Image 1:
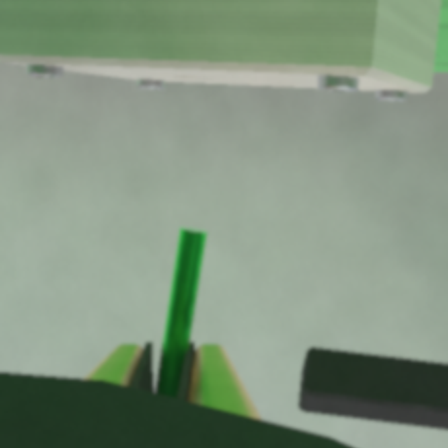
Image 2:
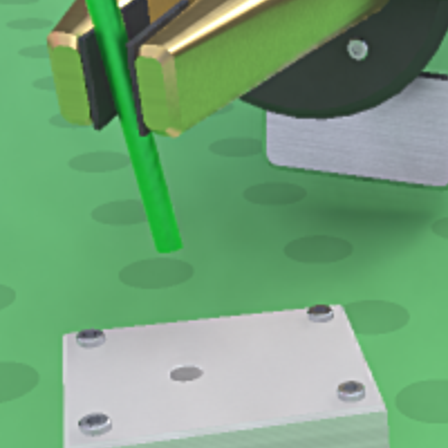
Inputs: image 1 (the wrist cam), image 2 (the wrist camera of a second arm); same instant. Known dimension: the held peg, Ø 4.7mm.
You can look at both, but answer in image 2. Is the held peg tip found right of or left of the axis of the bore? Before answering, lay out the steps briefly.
Tip at (169, 248), bore at (185, 372)
Gap along the axis ≈ 24.4 mm
Pushed straight in, it lands at (193, 371)
Its miss has a component of 7.3 px right
Scale that way ≈ 5.49 px/mm
Offset = 7.3 / 5.49 = 1.3 mm
Final answer: Right
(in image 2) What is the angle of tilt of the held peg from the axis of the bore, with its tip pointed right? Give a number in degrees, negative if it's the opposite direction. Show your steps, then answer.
Tip at (169, 248)
30 mm back along its center line: (119, 63)
If it were straight, that would be at (135, 66)
The difference has a component of 15.4 px left
At about 6.65 px/mm, that's 15.4 / 6.65 = 2.3 mm
Its back end leans asin(2.3 / 30) = 4° that way, so its tip points right
Final answer: +4
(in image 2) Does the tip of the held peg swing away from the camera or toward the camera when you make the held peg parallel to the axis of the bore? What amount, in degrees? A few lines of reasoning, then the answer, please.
If it were straight, the held peg would be seen about 67° from end-on
It's seen about 72° from end-on
Its back end leans 72 - 67 = 5° away from the camera, so its tip points toward the camera
Final answer: 5 degrees away
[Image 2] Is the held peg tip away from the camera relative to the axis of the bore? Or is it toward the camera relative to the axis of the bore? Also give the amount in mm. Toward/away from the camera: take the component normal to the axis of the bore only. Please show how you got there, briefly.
Image 2: tip at (169, 248), bore at (185, 372)
Image 1: tip at (193, 229), bore at (193, 77)
Let g be the gap along the axis, d the offset away from image 2's camera, and s the offset to the right in image 2
s ≈ 1.3 mm
In image 2 it looks 21.5 mm out along the axis: 0.88 g + 0.48 d = 21.5
In image 1 it looks 24.4 mm out along the axis: 1.0 g - 0.04 d - 0.02 s = 24.4
Solving: g = 24.4 mm, d = 0.0 mm
Final answer: 0.0 mm
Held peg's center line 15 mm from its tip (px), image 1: (180, 317)
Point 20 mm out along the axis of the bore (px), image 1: (188, 202)
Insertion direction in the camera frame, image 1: [0.06, -0.97, -0.22]
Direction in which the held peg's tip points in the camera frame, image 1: [0.16, -0.97, -0.17]
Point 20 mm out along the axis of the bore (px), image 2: (166, 273)
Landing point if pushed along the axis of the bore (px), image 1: (201, 77)
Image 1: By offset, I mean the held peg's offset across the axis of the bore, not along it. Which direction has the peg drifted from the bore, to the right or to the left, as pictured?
It has drifted to the right.
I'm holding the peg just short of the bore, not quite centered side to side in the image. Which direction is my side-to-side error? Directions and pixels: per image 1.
Rightward.
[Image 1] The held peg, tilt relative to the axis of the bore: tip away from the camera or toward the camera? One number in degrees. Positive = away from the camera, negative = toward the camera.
+3
